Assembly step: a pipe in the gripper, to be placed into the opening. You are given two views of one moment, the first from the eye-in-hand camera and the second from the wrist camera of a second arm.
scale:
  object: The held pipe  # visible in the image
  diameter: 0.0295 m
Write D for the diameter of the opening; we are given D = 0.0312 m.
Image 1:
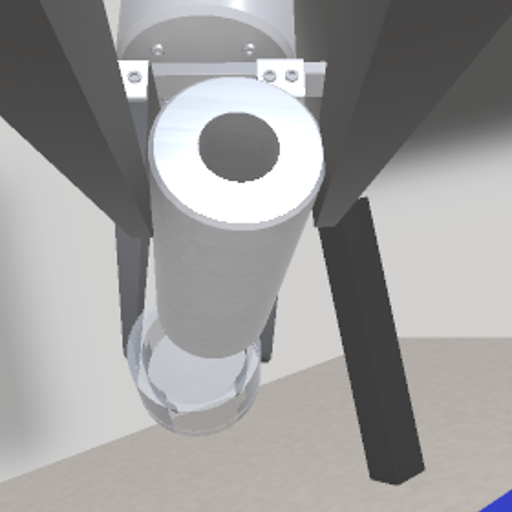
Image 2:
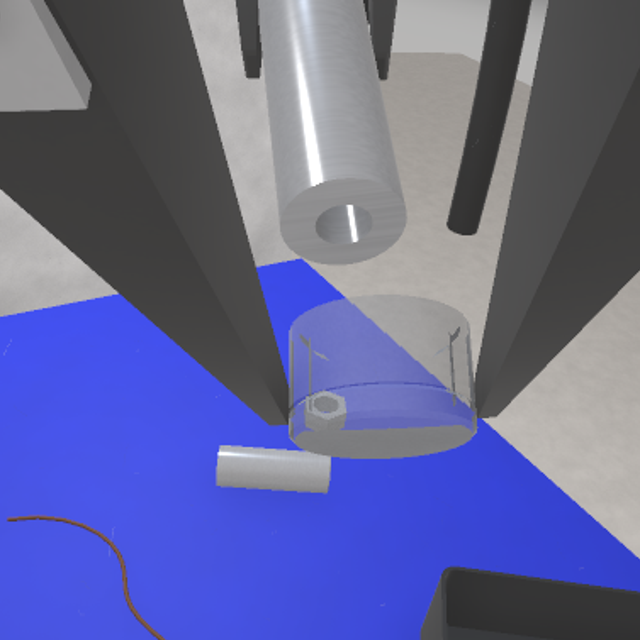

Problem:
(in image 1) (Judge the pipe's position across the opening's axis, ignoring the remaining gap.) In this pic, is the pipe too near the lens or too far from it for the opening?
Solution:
Too near
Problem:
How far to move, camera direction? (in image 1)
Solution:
2 mm away from the camera.
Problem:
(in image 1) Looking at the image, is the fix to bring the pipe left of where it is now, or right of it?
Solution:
The fix is to bring it left.
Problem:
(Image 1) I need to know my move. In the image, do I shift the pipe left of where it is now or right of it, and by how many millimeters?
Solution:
Left of it, 7 mm
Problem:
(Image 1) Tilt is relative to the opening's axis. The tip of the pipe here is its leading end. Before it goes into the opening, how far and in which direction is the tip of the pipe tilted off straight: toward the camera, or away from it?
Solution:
9° away from the camera
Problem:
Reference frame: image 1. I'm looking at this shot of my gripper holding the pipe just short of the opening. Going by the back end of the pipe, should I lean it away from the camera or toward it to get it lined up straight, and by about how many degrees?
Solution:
Away from the camera, 9°
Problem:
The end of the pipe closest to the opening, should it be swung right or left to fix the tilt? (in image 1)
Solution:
It should be swung right.
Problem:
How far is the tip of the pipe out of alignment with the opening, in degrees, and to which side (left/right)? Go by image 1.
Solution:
5 degrees, left
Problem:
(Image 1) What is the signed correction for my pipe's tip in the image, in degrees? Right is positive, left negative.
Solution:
5°
